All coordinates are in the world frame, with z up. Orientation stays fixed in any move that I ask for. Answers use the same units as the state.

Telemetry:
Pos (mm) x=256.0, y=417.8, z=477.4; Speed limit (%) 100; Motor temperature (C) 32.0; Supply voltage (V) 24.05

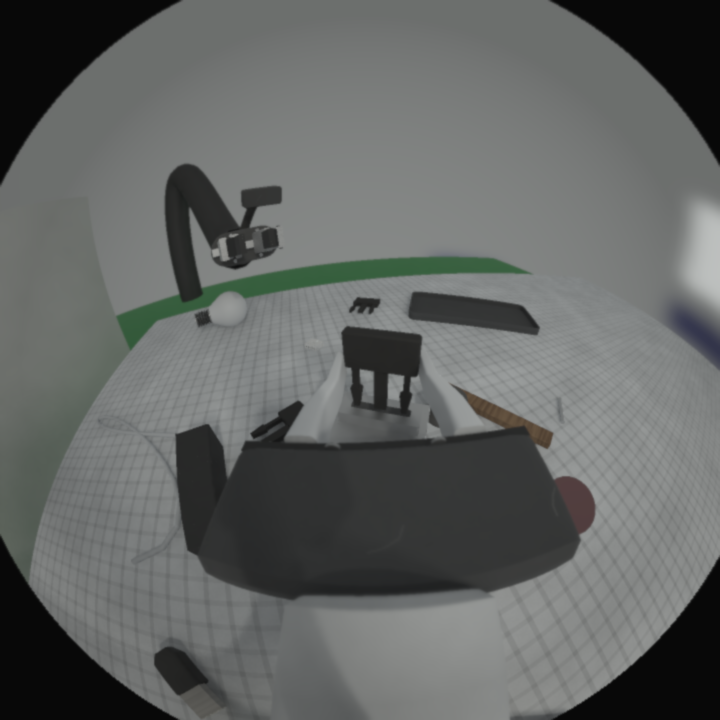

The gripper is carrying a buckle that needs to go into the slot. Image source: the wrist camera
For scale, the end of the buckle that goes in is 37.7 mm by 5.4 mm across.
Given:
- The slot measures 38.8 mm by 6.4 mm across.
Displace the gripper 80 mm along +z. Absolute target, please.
x=256.0, y=417.8, z=557.4
